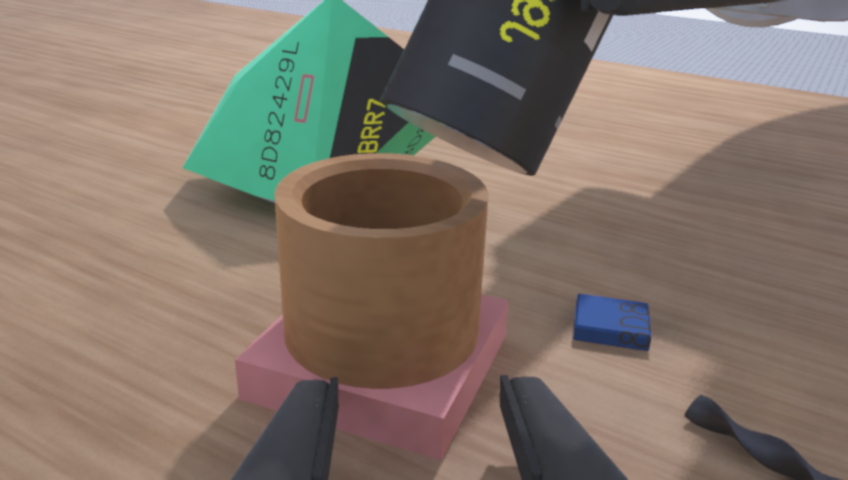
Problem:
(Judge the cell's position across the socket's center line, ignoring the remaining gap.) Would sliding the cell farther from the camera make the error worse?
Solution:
No
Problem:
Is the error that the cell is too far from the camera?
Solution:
No
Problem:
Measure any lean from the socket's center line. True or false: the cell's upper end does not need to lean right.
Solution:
true
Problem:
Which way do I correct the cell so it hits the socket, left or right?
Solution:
left
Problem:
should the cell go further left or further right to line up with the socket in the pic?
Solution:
further left
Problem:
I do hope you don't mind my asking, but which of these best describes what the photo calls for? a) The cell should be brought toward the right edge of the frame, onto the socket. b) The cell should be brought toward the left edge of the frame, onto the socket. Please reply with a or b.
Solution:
b
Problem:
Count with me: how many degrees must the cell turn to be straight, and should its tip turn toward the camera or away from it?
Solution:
23 degrees, away from the camera.
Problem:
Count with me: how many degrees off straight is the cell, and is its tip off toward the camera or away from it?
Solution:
23 degrees, toward the camera.
